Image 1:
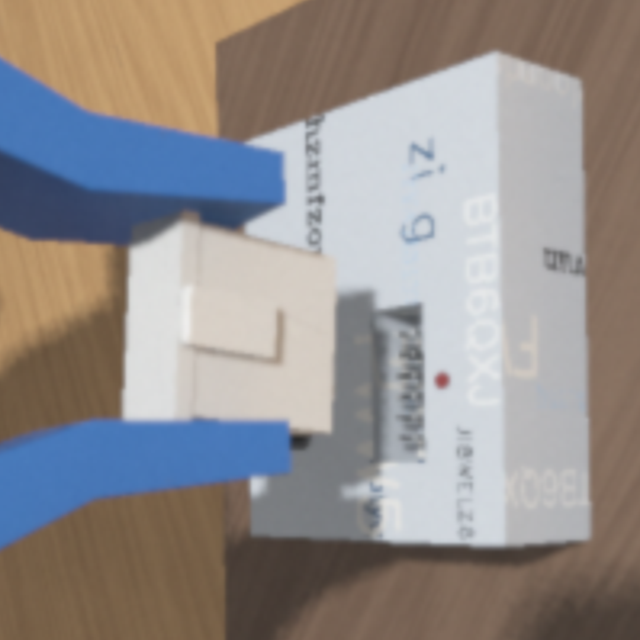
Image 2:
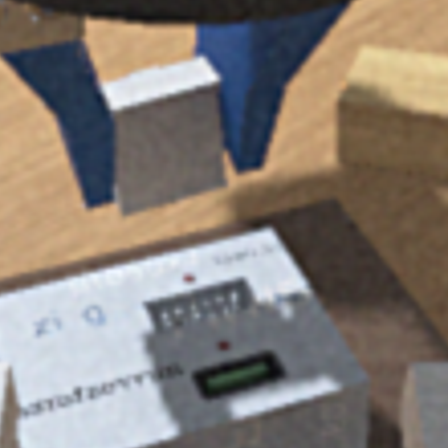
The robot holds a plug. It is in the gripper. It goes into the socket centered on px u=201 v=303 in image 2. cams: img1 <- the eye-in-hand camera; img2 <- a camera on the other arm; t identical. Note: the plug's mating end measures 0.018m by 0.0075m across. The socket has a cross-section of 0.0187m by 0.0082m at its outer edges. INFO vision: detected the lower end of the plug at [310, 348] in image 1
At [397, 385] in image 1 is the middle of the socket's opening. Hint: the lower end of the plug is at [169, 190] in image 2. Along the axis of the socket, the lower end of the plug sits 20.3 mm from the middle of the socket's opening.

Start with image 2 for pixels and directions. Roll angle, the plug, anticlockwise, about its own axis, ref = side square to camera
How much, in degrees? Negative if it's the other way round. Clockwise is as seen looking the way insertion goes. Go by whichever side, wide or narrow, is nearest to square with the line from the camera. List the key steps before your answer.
Across its leading end, its midline runs from [117, 206] to [220, 175]
Square to the camera, that would run from [115, 199] to [223, 182]
So it's rolled about 12° anticlockwise
So: +12
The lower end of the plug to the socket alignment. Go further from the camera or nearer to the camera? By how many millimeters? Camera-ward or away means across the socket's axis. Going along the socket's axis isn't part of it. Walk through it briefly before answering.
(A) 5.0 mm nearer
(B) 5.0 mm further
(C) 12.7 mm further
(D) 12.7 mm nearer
Image 2: leading end at [169, 190], socket at [201, 303]
Image 1: leading end at [310, 348], socket at [397, 385]
Let g be the gap along the axis, d the offset away from image 2's camera, and s the offset to the right in image 2
s ≈ -4.2 mm
In image 2 it looks 18.7 mm out along the axis: 0.76 g + 0.65 d + 0.01 s = 18.7
In image 1 it looks 9.2 mm out along the axis: 0.66 g - 0.74 d + 0.12 s = 9.2
Solving: g = 20.4 mm, d = 5.0 mm
So: A
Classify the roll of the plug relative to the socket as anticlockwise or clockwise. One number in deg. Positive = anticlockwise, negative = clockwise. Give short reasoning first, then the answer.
Across its leading end, its midline runs from [117, 206] to [220, 175]
Matched to the socket, that would run from [117, 206] to [220, 175]
So it's rolled about 0°
So: 0
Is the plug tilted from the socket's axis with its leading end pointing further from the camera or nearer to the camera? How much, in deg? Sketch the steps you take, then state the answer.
If it were straight, the plug would be seen about 55° from end-on
It's seen about 54° from end-on
Its back end leans 55 - 54 = 1° nearer to the camera, so its leading end points further from the camera
So: Further, 1°
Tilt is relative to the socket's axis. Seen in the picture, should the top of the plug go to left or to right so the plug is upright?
right
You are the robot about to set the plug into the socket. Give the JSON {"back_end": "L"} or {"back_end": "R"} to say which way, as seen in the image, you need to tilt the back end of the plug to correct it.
{"back_end": "R"}
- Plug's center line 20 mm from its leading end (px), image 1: [157, 321]
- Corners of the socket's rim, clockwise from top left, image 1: [370, 310], [422, 302], [425, 462], [373, 464]
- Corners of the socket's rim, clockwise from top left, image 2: [142, 302], [244, 276], [261, 305], [156, 333]
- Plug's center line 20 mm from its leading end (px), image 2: [152, 88]
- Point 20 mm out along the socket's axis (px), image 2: [196, 208]
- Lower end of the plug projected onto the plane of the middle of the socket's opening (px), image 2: [175, 286]
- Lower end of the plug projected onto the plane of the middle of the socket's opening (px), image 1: [437, 358]
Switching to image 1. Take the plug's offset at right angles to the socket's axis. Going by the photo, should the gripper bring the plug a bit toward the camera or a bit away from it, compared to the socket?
A bit away from the camera, 5.7 mm.
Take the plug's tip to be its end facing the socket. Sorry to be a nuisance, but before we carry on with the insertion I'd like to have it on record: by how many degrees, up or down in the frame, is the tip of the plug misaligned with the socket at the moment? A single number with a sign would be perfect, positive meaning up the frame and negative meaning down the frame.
-4°
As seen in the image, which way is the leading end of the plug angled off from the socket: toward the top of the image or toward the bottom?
bottom
